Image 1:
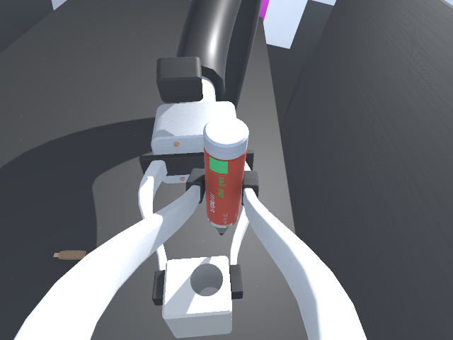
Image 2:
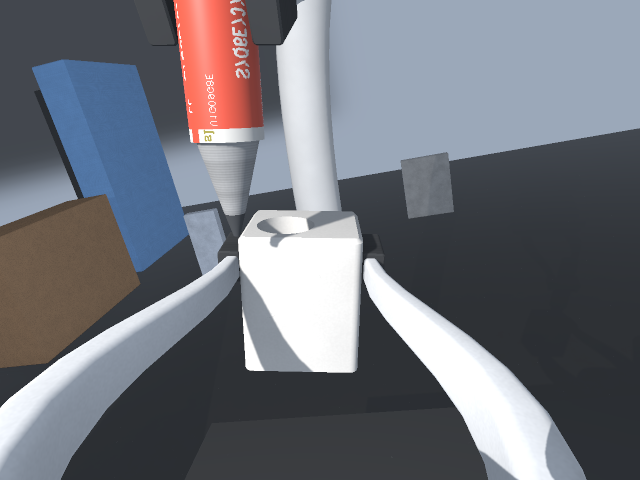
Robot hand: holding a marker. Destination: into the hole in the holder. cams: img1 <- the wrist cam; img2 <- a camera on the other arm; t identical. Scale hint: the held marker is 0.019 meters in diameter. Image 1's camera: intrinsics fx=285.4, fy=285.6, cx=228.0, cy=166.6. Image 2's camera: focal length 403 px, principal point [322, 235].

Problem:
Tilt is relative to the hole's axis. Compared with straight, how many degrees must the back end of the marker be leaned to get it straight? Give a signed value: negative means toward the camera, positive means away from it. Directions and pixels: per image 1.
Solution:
+2°
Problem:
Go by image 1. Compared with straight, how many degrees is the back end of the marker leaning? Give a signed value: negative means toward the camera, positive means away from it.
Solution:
-2°
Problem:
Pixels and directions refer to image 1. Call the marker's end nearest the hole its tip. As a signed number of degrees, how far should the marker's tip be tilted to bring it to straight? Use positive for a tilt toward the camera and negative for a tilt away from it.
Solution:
+2°
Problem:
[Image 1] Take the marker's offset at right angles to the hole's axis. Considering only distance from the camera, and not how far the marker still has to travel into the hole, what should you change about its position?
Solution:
Move it closer to the camera
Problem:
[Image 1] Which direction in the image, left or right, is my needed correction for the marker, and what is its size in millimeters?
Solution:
Left, 12 mm
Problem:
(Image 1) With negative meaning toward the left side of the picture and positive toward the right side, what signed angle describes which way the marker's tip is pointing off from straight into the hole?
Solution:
-2°
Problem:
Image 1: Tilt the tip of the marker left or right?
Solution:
Right
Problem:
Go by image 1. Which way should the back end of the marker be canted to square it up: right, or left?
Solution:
It should be canted left.
